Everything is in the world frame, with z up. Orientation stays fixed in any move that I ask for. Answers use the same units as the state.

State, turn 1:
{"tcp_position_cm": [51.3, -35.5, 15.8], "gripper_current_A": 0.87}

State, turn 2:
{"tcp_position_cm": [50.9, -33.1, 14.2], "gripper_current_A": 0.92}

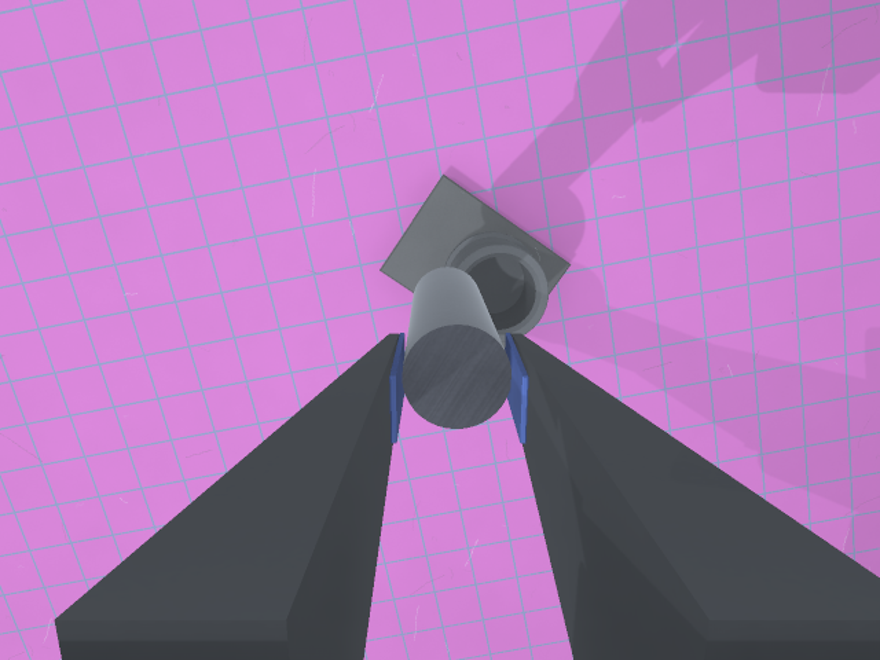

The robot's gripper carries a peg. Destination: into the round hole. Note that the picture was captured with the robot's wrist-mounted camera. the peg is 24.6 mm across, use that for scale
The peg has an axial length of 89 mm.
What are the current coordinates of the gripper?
[50.9, -33.1, 14.2]
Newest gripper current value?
0.92 A
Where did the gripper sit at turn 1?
[51.3, -35.5, 15.8]
